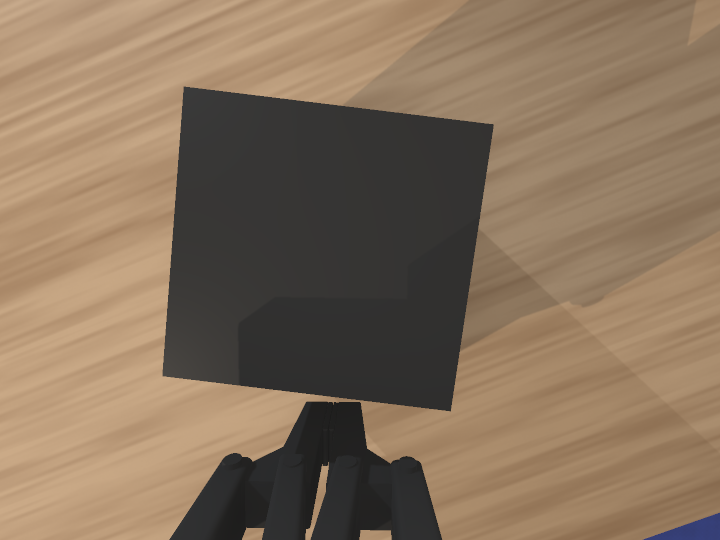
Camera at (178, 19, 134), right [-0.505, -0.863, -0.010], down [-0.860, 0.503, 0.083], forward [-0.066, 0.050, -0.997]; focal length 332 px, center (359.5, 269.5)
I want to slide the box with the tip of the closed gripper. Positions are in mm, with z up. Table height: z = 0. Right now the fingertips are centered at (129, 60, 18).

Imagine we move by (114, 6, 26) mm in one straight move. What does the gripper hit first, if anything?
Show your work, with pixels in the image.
Path of the gripper's tip: (333, 417) to (83, 121)
Height above the table: 18 mm to 45 mm
After 25 mm, a finger hits the box at (361, 392).
Answer: The box
